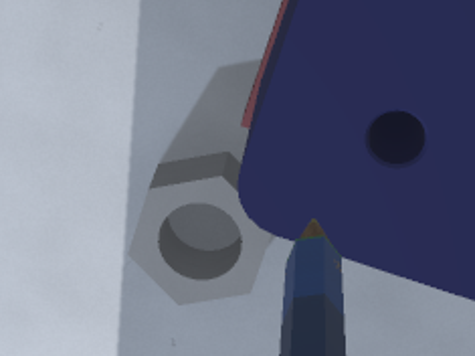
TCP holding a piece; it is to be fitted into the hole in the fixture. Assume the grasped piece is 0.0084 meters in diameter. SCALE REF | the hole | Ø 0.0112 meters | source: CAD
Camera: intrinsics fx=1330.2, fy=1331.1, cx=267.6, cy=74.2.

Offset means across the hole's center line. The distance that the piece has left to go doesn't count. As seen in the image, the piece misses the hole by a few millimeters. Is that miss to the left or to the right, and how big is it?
To the left, 15 mm
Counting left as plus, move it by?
-15 mm
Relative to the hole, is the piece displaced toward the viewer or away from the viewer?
Toward the viewer
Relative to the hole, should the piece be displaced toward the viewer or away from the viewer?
Away from the viewer
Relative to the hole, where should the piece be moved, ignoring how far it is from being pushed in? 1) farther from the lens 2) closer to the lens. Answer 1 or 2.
1
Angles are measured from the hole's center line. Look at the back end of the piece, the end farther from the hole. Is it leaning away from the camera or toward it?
Toward it
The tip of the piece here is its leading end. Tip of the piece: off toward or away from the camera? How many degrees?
Away, 6°
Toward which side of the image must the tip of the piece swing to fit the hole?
Right
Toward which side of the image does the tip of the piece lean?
Left
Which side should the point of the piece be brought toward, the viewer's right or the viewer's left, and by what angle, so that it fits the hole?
The viewer's right, 2°
